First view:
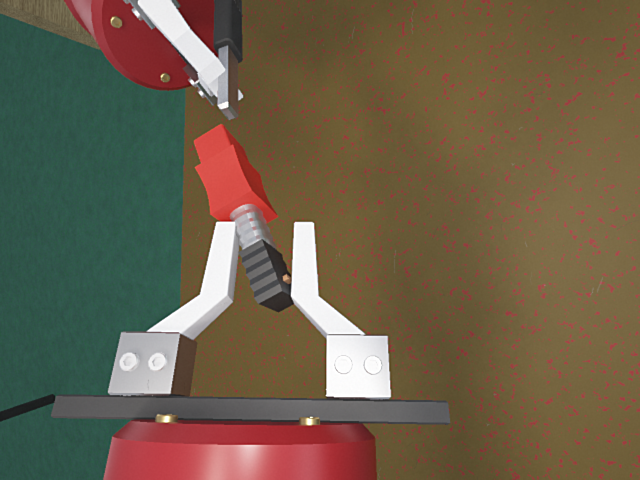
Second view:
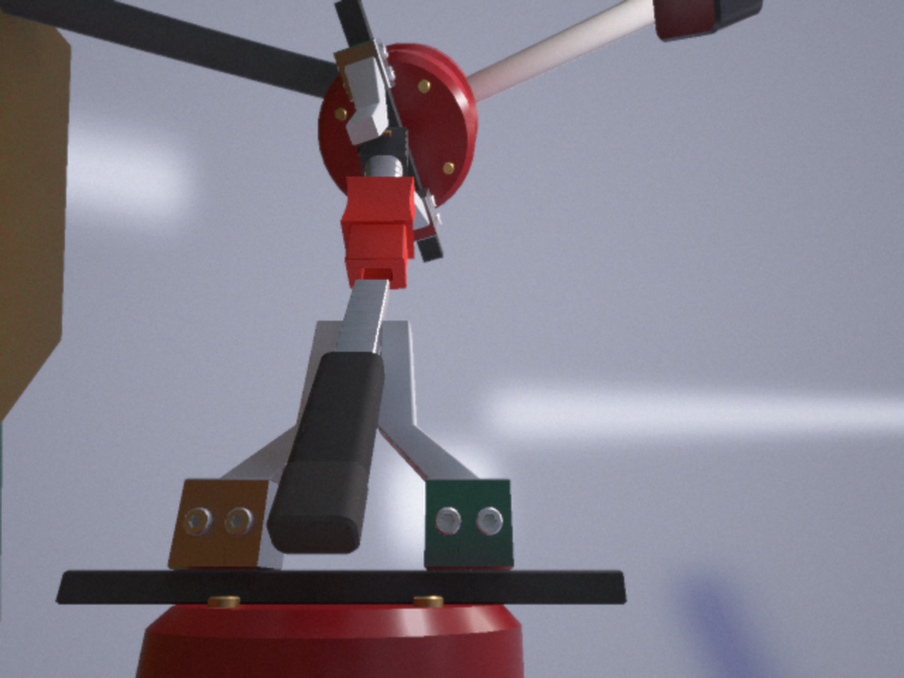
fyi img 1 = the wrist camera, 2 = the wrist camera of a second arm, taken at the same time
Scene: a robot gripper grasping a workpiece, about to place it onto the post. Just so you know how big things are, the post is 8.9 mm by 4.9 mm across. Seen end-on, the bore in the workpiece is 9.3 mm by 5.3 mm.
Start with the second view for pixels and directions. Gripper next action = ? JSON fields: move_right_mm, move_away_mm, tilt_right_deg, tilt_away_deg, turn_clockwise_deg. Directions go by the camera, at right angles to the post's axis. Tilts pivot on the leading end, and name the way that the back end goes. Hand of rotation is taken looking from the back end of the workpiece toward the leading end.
{"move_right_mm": -0.3, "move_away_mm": -4.5, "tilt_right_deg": 7, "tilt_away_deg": 16, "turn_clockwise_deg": 1}

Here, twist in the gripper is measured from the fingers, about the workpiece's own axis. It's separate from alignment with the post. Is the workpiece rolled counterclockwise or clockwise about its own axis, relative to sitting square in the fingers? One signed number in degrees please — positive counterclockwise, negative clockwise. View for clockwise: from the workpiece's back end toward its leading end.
+19
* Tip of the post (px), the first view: (228, 113)
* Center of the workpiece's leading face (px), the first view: (219, 144)
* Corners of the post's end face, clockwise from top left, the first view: (219, 108), (227, 105), (237, 118), (229, 121)
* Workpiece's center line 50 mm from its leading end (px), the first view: (259, 248)
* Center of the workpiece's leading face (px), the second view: (376, 274)
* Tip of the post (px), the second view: (373, 285)
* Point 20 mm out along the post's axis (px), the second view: (381, 251)
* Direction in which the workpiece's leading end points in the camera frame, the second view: [0.03, 0.80, -0.60]
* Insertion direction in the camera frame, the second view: [0.00, 0.58, -0.81]
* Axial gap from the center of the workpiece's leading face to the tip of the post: 13.6 mm
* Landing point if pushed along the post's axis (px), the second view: (370, 299)
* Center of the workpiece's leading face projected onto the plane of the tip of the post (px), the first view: (219, 118)

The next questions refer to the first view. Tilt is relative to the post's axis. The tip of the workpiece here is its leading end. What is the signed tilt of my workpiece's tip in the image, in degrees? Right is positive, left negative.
-16°

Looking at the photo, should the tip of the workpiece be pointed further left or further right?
It should be pointed further right.

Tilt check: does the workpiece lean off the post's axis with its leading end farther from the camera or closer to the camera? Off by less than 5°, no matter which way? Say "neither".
Farther

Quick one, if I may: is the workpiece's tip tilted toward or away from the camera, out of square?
Away

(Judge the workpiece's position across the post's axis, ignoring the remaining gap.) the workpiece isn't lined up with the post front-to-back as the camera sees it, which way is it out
back, away from the camera
